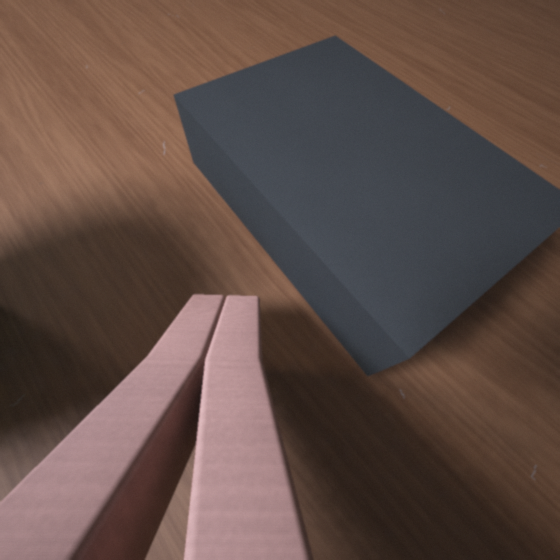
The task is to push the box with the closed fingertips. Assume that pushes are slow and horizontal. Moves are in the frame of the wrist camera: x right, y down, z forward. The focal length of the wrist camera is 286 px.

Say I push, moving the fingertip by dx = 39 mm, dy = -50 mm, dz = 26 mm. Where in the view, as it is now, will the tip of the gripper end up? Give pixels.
[337, 184]

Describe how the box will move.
It slides along with almost no turn.
